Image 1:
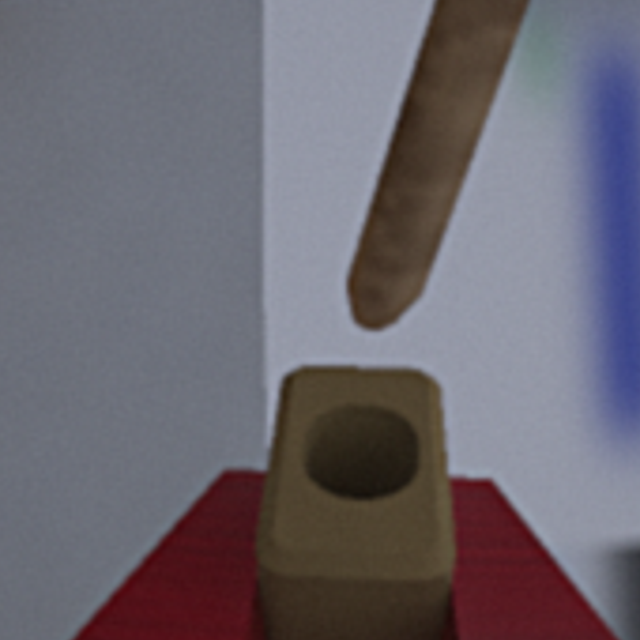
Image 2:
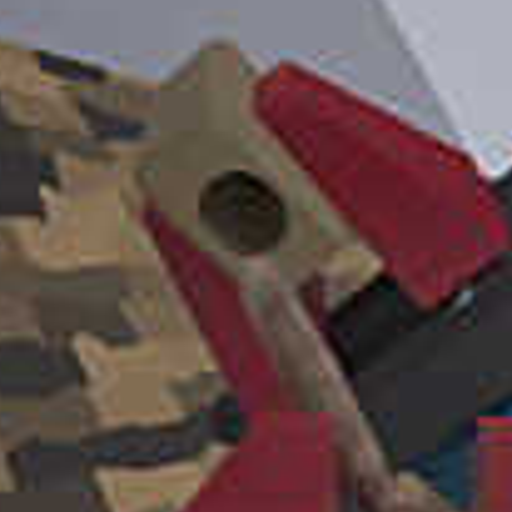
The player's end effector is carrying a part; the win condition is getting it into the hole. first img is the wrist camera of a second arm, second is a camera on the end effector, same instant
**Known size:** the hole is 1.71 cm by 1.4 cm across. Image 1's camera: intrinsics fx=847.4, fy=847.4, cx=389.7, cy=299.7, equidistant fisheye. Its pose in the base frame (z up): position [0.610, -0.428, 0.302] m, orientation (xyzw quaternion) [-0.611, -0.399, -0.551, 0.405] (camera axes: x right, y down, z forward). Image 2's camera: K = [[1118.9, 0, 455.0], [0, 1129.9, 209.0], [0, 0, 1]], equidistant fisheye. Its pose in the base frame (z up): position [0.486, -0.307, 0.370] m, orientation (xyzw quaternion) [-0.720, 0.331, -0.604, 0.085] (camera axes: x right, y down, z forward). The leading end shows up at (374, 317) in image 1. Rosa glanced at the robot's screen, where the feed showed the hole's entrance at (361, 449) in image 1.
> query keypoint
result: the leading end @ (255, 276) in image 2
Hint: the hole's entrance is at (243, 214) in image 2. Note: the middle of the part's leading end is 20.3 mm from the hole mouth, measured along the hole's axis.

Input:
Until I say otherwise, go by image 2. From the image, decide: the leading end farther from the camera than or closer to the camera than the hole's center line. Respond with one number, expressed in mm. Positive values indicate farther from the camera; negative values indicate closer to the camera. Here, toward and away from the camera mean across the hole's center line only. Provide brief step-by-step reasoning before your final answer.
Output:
Image 2: leading end at (255, 276), hole at (243, 214)
Image 1: leading end at (374, 317), hole at (361, 449)
Let g be the gap along the axis, d the offset away from image 2's camera, and s the offset to the right in image 2
s ≈ 1.8 mm
In image 2 it looks 9.8 mm out along the axis: 0.45 g + 0.89 d - 0.01 s = 9.8
In image 1 it looks 13.7 mm out along the axis: 0.74 g - 0.51 d - 0.45 s = 13.7
Solving: g = 20.2 mm, d = 0.8 mm
Answer: +0.8
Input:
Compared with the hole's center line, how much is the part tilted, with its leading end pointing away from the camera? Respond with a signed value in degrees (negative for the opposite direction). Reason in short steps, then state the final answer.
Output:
Leading end at (255, 276)
50 mm back along its center line: (338, 427)
If it were straight, that would be at (265, 485)
The difference has a component of 47.7 px closer to the camera
At about 6.47 px/mm, that's 47.7 / 6.47 = 7.4 mm
Its back end leans asin(7.4 / 50) = 9° that way, so its leading end points farther from the camera
Answer: +9
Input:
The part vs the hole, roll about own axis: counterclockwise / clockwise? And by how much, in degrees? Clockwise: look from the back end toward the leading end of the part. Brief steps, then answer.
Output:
Across its leading end, its midline runs from (244, 278) to (267, 275)
Matched to the hole, that would run from (247, 285) to (264, 268)
So it's rolled about 39° clockwise
Answer: 39 deg clockwise
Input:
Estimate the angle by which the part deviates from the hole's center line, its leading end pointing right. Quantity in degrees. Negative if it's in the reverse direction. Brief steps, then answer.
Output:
Leading end at (255, 276)
50 mm back along its center line: (338, 427)
If it were straight, that would be at (265, 485)
The difference has a component of 75.1 px right
At about 8.3 px/mm, that's 75.1 / 8.3 = 9.0 mm
Its back end leans asin(9.0 / 50) = 10° that way, so its leading end points left
Answer: -10
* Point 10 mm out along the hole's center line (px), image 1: (364, 384)
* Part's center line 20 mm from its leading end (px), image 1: (433, 146)
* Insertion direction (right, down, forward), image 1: [-0.05, 0.84, 0.54]
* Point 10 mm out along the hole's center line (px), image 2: (244, 241)
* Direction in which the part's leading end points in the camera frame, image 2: [-0.36, -0.30, 0.88]
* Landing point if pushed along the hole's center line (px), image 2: (254, 218)
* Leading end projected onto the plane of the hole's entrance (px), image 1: (368, 459)
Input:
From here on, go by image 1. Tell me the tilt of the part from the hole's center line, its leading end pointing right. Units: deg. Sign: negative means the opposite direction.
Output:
-13
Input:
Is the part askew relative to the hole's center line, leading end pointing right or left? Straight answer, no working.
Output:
Left
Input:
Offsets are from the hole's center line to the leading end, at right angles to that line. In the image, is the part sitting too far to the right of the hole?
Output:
Yes
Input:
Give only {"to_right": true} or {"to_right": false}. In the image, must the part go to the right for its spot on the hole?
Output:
{"to_right": false}
